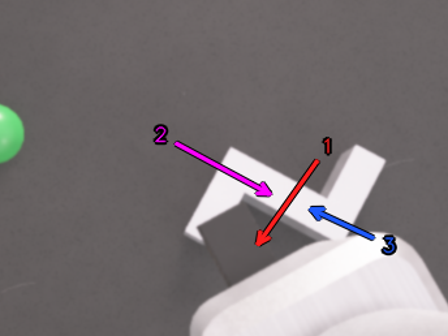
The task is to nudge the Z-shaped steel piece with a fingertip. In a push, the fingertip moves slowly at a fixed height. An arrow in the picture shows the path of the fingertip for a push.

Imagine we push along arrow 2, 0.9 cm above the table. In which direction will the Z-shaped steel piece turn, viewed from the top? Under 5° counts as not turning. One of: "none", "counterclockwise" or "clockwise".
none
